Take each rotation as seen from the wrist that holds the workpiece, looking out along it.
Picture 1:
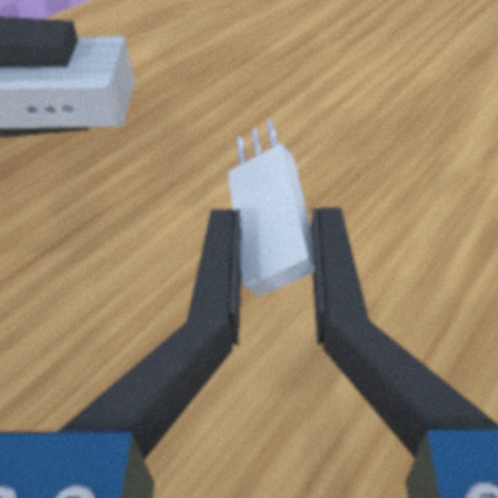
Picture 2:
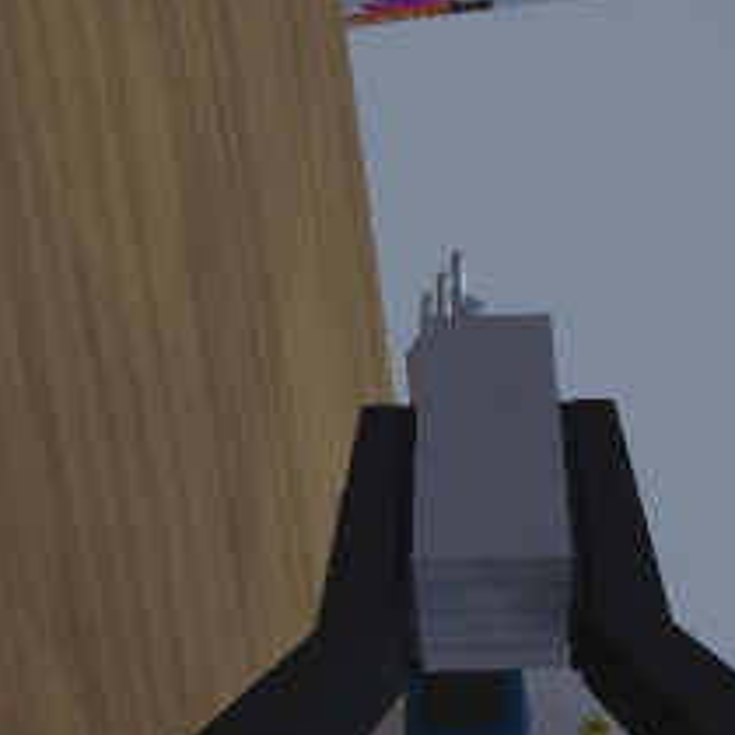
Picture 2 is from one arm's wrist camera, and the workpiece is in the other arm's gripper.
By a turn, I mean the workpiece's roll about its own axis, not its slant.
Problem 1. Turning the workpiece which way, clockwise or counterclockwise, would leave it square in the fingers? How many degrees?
Clockwise, 29°
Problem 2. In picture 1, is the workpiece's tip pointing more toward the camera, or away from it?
Away
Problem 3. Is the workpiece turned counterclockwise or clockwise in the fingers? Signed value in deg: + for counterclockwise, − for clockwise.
+29
